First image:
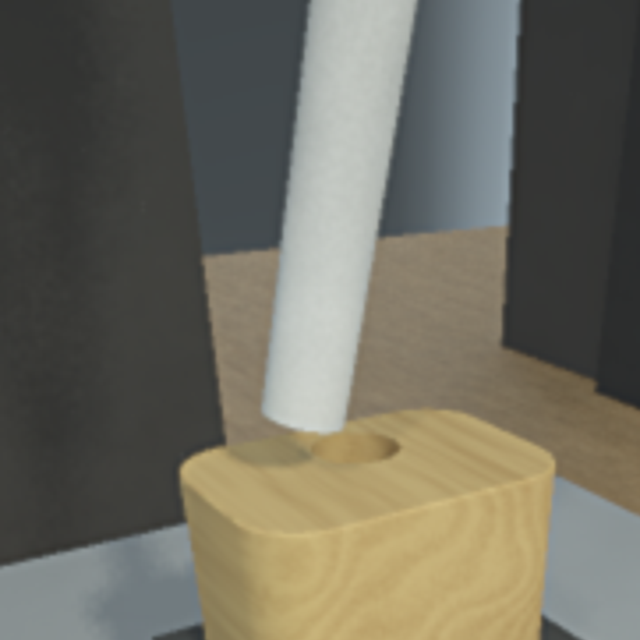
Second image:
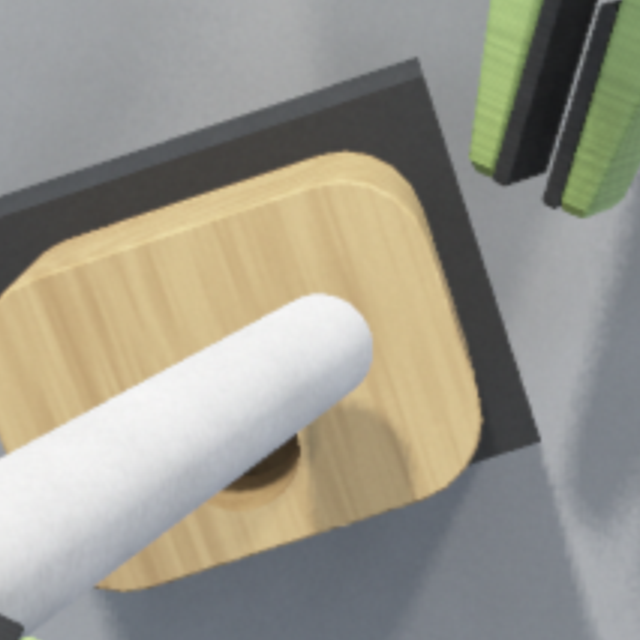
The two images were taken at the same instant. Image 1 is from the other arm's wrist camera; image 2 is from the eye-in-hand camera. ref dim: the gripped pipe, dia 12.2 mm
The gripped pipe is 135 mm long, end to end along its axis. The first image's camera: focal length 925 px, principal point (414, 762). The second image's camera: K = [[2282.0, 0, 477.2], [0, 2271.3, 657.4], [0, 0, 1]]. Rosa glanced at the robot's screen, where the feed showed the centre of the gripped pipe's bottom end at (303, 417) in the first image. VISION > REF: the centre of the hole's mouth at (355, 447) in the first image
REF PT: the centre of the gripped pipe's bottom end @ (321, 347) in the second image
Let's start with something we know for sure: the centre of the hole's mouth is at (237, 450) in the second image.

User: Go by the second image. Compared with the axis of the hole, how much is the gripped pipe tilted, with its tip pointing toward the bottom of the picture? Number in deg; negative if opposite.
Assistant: +1
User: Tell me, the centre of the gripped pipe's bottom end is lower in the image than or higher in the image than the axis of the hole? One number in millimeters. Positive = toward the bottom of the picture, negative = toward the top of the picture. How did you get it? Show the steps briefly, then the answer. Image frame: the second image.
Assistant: Tip at (321, 347), hole at (237, 450)
Gap along the axis ≈ 10.2 mm
Pushed straight in, it lands at (323, 332)
Its miss has a component of 117.8 px toward the top of the picture
Scale that way ≈ 8.22 px/mm
Offset = 117.8 / 8.22 = 14.3 mm
Final answer: -14.3
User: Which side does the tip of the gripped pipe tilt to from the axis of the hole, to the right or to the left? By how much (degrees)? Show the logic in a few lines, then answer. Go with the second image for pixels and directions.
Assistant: Tip at (321, 347)
50 mm back along its center line: (192, 429)
If it were straight, that would be at (309, 442)
The difference has a component of 116.9 px to the left
At about 10.7 px/mm, that's 116.9 / 10.7 = 10.9 mm
Its rear end leans asin(10.9 / 50) = 13° that way, so its tip points to the right
Final answer: Right, 13°
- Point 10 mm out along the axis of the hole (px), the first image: (353, 386)
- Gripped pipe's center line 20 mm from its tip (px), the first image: (324, 268)
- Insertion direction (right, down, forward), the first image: [0.00, 0.79, 0.61]
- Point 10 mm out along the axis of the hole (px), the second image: (232, 469)
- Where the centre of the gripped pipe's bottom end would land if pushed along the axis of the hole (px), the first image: (308, 485)
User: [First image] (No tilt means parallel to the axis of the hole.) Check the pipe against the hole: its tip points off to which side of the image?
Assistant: Left
